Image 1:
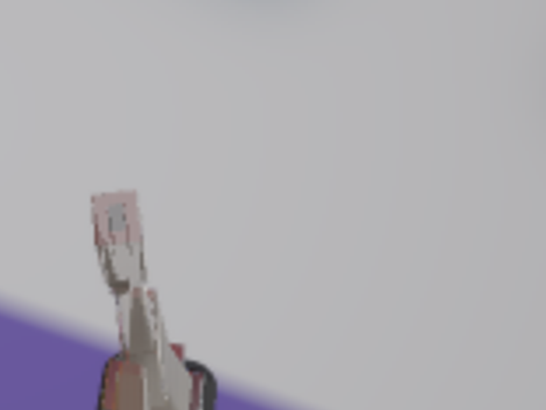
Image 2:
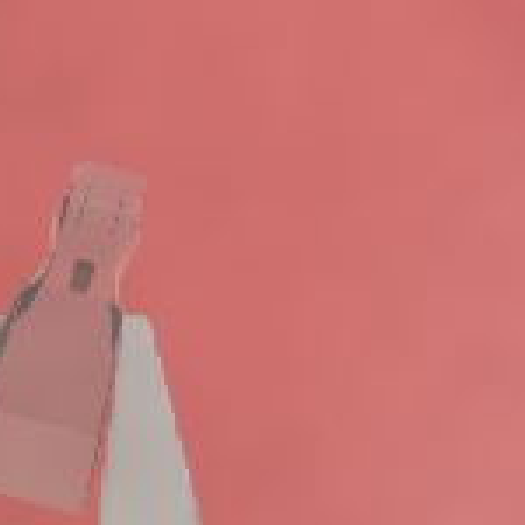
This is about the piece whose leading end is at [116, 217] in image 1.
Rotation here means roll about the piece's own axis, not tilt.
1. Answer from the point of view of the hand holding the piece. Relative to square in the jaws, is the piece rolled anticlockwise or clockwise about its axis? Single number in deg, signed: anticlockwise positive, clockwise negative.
-14
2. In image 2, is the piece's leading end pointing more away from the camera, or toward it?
Away
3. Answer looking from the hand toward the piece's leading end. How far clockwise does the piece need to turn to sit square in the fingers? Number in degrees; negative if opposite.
-14
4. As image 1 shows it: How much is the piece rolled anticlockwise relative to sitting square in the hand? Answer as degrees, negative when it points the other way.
+14
